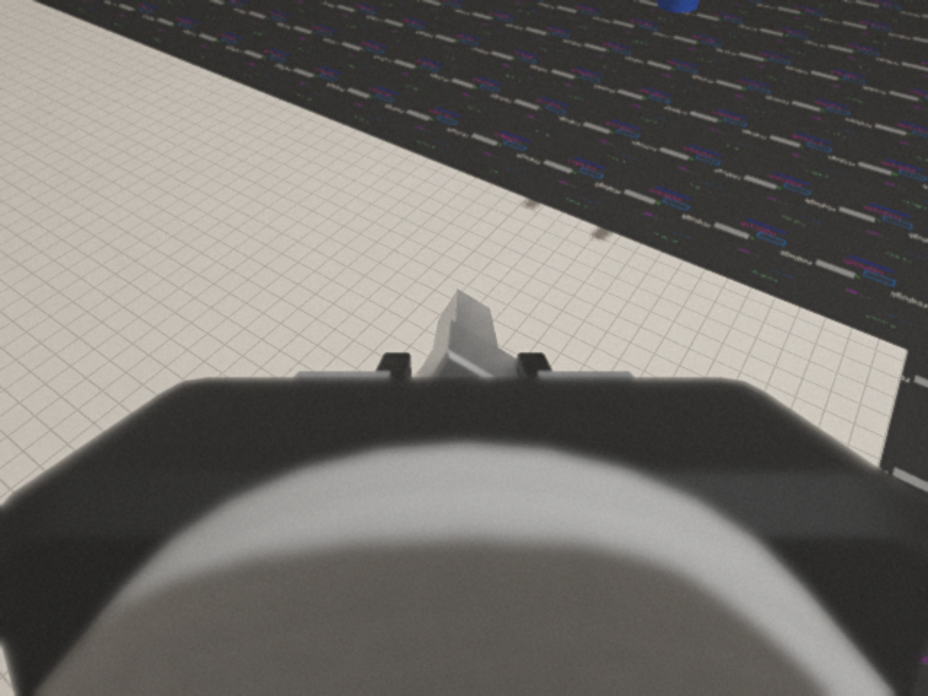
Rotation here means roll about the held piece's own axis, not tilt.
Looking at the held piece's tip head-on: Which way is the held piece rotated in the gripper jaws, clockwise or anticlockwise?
Anticlockwise
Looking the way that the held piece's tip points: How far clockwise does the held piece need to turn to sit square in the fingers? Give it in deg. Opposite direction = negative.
-31.5
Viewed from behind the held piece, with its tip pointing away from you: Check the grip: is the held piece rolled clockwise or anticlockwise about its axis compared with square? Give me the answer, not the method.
Clockwise
